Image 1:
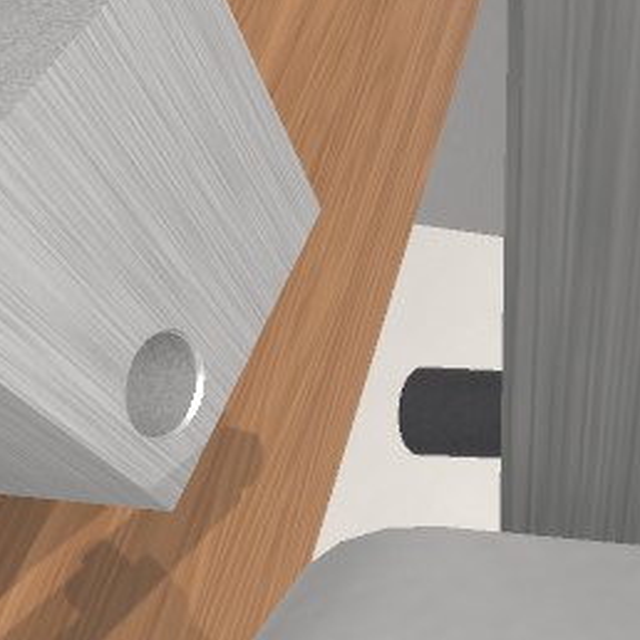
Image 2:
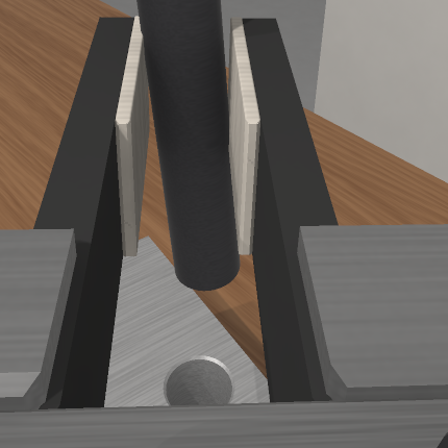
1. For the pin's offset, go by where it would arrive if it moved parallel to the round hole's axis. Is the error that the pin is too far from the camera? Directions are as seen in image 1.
Yes
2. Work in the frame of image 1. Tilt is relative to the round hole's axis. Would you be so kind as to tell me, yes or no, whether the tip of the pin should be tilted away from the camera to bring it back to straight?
No
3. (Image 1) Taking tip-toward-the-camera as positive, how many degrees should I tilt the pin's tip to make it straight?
3 degrees
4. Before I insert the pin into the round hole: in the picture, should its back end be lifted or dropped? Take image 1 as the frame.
Dropped
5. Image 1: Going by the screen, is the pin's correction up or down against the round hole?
The correction is down on the screen.
